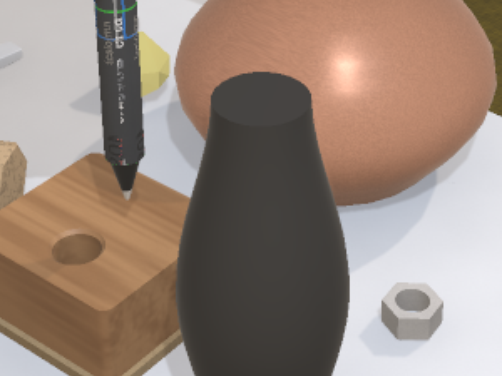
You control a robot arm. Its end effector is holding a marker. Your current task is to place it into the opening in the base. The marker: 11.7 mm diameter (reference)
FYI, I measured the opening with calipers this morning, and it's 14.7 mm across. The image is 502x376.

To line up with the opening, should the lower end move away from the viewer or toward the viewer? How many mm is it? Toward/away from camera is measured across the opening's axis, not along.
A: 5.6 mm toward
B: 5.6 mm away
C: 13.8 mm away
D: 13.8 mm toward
A
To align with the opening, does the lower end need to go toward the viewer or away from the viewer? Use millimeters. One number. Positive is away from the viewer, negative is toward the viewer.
-5.6
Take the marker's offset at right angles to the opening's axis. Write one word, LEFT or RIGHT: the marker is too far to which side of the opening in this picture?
RIGHT
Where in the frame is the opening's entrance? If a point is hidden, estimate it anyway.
(76, 246)
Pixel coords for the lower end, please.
(127, 198)
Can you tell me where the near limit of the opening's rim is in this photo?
(77, 262)
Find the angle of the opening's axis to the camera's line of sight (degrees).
51.9°
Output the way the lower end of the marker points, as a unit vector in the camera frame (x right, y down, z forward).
[0.00, 0.90, 0.44]
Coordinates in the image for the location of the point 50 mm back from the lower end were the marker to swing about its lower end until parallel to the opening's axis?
(118, 53)
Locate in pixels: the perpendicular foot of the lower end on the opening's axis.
(74, 215)
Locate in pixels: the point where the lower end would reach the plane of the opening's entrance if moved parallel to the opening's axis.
(129, 229)
